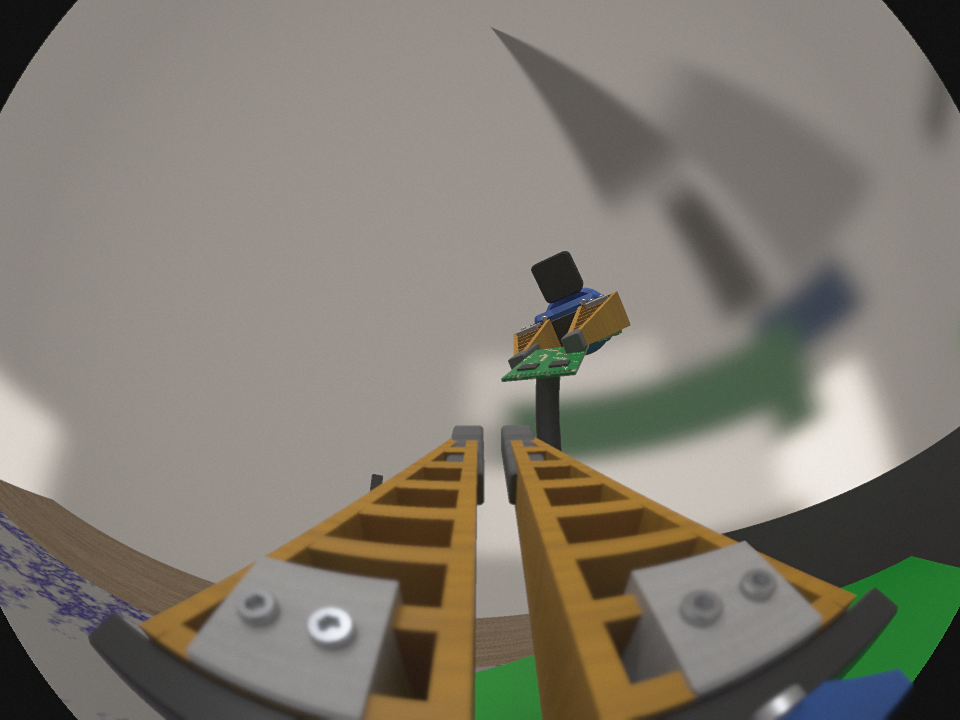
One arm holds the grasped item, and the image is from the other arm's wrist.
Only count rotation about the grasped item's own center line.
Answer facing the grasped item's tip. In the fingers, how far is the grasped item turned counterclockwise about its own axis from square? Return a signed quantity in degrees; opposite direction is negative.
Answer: -14
